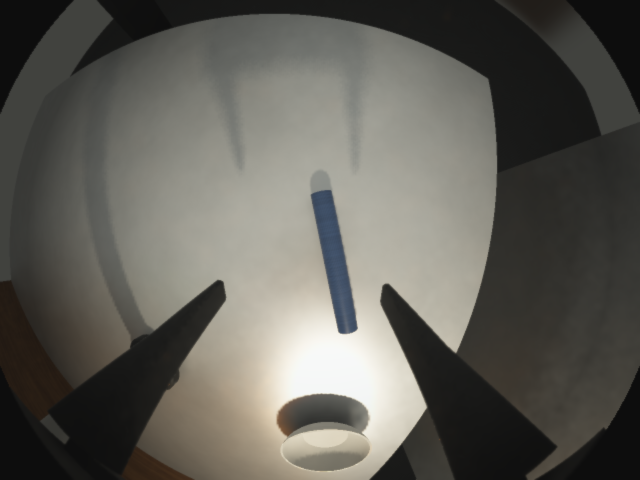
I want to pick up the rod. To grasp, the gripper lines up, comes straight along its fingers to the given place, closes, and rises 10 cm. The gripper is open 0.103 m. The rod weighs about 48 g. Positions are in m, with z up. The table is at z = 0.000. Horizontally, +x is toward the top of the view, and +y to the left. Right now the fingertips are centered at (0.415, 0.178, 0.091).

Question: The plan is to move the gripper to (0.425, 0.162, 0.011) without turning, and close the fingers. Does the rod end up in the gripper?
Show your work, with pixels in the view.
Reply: Open fingertips: (271, 263) and (373, 264)
Their height above the table: 0.011 m
Way in: clear.
The fingers overlap it by 0.014 m from their tips.
Width at the pads: 0.023 m
Once gripped, the pads press on it about 5° from head-on.
Weight: about 48 g
Center of mass: (335, 264)
The pads can hold that.
Answer: Yes

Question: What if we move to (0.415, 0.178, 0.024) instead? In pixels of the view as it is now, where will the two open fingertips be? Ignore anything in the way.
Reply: (253, 274) and (360, 276)

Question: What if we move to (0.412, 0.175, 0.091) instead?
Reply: (228, 294) and (384, 298)

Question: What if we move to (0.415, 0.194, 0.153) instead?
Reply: (142, 314) and (384, 336)
